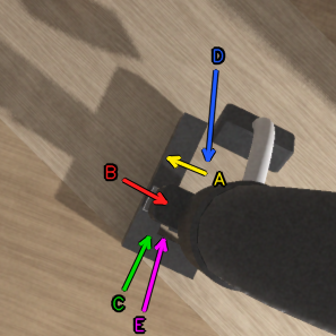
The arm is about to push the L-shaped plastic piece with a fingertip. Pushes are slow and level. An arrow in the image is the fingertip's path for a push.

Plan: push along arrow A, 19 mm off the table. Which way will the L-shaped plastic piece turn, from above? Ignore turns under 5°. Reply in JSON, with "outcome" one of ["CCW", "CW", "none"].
{"outcome": "CCW"}
